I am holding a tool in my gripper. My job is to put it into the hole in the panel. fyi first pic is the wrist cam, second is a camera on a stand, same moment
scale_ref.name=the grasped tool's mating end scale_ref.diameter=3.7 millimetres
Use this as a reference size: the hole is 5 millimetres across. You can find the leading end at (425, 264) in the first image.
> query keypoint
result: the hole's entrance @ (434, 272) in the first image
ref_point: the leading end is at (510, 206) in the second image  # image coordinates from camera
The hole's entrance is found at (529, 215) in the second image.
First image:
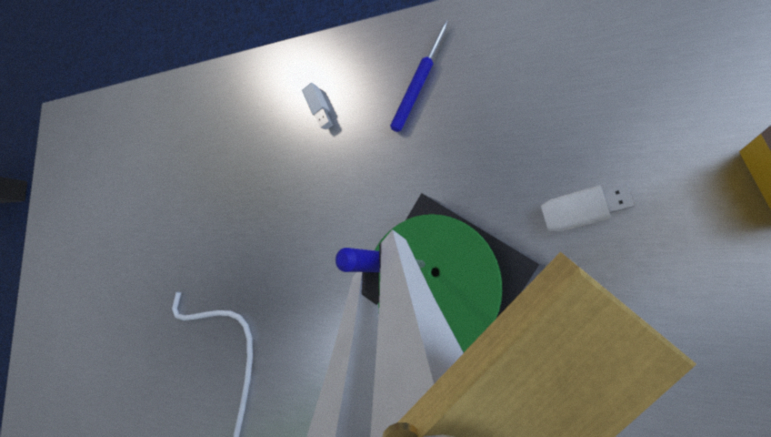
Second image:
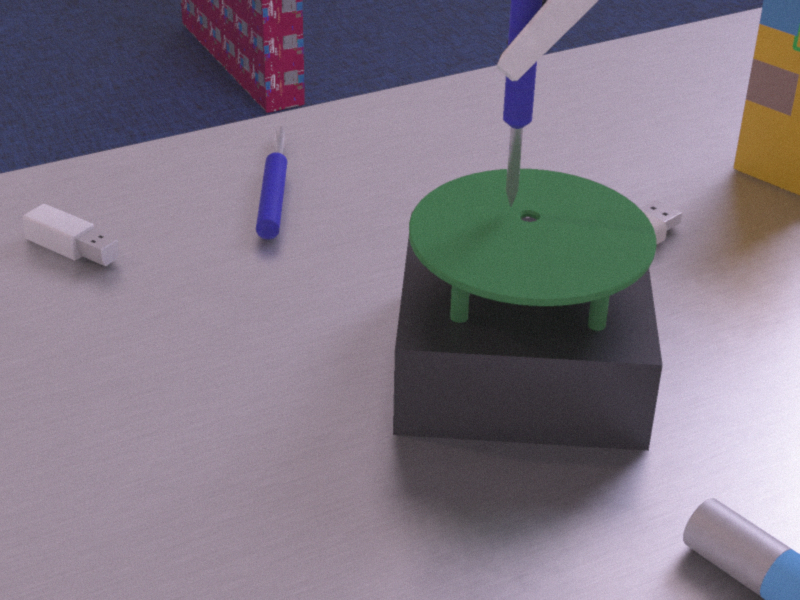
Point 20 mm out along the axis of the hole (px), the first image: (419, 272)
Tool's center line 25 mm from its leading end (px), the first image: (405, 263)
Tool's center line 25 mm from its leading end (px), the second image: (516, 130)
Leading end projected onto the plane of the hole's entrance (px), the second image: (510, 212)
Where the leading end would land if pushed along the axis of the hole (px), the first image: (426, 264)
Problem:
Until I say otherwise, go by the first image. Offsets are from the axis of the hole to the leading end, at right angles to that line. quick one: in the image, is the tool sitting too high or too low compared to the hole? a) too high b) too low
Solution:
a
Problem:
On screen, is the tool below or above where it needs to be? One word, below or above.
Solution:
above
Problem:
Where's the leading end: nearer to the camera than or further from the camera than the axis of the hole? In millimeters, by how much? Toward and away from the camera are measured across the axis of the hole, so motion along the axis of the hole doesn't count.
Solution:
Further, 4.1 mm
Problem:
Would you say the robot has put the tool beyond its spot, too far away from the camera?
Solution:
Yes
